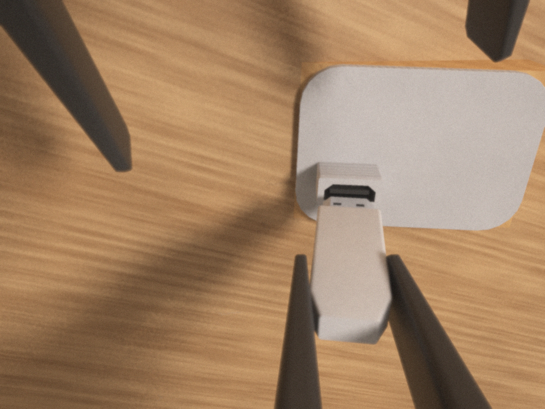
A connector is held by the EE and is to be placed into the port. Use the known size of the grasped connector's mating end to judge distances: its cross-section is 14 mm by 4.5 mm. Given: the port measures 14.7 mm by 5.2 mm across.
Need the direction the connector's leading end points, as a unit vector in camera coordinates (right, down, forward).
[0.13, -0.48, 0.87]

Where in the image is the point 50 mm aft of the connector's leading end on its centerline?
(348, 328)

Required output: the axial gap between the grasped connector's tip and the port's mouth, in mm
4.6 mm

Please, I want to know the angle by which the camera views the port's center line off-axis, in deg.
28°

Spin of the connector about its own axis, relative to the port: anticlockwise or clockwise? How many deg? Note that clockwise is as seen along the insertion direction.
Anticlockwise, 1°

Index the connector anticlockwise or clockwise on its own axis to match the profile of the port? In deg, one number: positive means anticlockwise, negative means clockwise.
-1

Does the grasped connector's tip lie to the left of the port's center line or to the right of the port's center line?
Left

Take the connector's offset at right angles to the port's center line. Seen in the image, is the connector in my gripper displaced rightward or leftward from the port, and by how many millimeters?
Leftward, 1.1 mm

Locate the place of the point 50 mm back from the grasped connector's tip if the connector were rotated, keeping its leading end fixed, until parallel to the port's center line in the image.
(370, 328)

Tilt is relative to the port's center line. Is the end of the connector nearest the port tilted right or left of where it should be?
right

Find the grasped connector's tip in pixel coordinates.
(348, 204)

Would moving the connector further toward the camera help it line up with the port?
Yes

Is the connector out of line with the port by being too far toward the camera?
No

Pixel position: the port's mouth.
(349, 193)

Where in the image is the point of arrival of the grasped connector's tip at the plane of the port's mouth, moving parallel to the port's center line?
(346, 196)
